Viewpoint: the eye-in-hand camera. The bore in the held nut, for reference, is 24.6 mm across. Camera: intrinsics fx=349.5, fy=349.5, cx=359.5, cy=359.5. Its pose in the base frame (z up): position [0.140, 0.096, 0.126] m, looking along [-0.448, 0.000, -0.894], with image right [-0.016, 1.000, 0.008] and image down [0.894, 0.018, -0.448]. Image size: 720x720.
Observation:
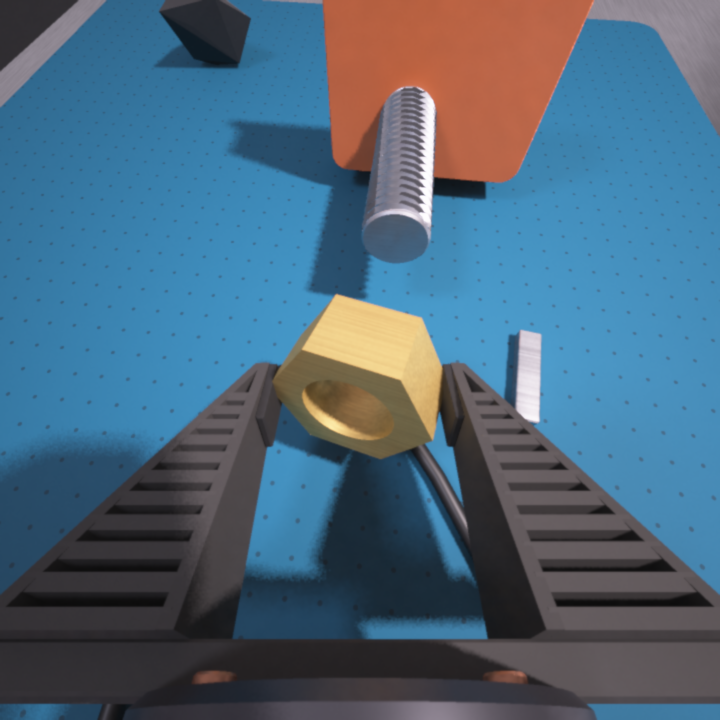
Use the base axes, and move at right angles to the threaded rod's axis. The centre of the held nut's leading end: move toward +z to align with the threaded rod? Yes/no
yes

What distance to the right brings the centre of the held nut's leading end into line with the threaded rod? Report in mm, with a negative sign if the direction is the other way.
3.3

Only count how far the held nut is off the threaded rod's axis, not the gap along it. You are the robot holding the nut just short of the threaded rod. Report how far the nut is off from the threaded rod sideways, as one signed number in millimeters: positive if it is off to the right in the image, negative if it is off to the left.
-3.3 mm

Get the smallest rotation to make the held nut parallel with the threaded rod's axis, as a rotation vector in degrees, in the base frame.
[1, 14, 12]

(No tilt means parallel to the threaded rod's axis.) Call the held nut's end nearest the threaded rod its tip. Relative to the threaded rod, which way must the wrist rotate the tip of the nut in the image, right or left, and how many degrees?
Left, 12.2 degrees

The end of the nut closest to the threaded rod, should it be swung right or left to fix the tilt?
It should be swung left.

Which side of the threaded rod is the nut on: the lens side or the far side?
the far side

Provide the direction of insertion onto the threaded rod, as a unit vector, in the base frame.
[-0.99, 0.11, 0.00]

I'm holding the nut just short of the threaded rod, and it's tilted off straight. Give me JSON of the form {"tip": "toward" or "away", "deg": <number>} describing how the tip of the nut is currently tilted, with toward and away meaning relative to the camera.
{"tip": "away", "deg": 14.0}

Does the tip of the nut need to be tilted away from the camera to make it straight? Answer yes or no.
no
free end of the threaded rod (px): (395, 240)
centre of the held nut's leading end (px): (371, 355)
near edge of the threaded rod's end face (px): (398, 214)
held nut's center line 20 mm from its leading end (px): (347, 411)
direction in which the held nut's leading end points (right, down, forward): [0.32, -0.71, 0.62]
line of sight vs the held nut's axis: 50.0°
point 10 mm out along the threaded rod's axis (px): (392, 263)
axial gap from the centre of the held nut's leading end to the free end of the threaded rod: 42.4 mm
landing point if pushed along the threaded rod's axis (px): (384, 246)
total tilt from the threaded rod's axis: 18.5°
